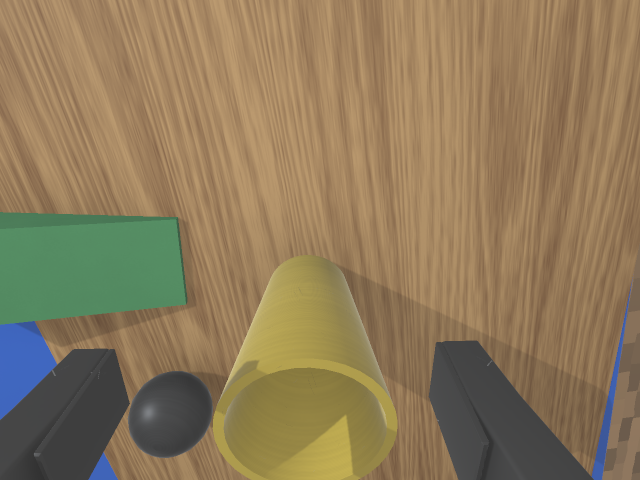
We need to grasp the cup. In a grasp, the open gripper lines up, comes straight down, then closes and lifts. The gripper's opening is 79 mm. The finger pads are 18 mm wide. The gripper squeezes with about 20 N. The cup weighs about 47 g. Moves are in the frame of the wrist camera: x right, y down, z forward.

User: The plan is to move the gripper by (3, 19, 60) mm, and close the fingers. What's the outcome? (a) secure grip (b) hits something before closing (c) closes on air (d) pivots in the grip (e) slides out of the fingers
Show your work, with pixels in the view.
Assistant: Open fingertips: (205, 370) and (397, 366)
Their height above the table: 56 mm
Way in: clear.
The fingers overlap it by 33 mm from their tips.
Width at the pads: 58 mm
Once gripped, the pads press on it about 5° from head-on.
Weight: about 47 g
Center of mass: (307, 342), 4 mm horizontally from the middle of where it's gripped
The pads can hold that.
Answer: a

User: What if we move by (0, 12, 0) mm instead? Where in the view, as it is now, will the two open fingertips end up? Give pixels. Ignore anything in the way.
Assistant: (123, 422) and (431, 414)

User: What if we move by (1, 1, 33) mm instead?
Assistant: (175, 345) and (407, 340)

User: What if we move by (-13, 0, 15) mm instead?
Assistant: (104, 359) and (374, 353)

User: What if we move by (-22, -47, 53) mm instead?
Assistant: (134, 209) and (336, 205)

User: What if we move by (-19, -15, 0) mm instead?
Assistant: (50, 317) and (359, 310)

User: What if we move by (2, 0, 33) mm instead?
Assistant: (179, 342) and (411, 337)

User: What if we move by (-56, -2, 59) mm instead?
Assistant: (57, 321) and (252, 317)
